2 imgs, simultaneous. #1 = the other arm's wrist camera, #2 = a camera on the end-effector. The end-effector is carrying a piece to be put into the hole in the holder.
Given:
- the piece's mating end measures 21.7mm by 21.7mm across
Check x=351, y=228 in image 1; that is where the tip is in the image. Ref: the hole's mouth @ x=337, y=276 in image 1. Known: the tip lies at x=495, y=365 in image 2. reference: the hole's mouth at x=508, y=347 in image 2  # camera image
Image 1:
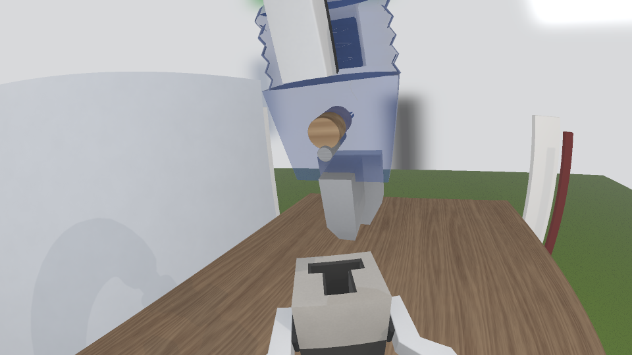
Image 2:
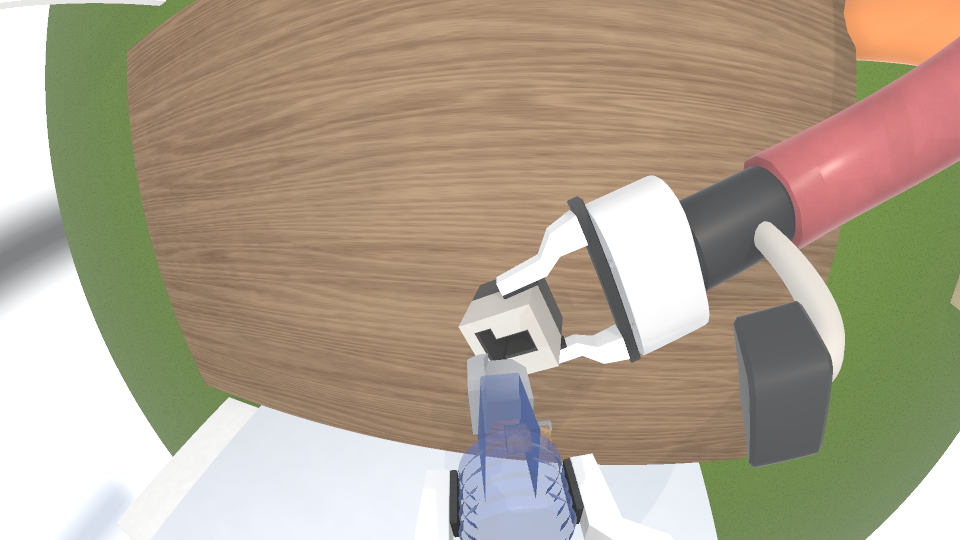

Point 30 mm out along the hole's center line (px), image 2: x=495, y=391
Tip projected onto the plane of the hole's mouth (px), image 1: x=352, y=275
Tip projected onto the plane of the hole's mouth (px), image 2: x=505, y=336
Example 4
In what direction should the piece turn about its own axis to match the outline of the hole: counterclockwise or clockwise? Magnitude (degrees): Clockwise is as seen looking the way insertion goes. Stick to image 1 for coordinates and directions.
Counterclockwise, 23°
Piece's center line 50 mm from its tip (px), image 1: x=333, y=88
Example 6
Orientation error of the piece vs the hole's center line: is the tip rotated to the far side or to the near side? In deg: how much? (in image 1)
Far side, 16°
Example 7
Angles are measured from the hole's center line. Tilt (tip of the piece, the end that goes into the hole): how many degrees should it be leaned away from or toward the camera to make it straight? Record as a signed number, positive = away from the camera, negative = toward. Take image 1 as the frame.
-16°
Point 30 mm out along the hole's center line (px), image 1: x=333, y=207
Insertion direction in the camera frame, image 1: [0.08, 0.98, 0.19]
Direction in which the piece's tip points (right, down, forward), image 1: [0.16, 0.88, 0.44]
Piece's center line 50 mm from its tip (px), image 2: x=509, y=464
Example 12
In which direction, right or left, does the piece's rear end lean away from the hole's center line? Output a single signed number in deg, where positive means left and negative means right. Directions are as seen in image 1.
4
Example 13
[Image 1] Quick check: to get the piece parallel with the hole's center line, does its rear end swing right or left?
Right
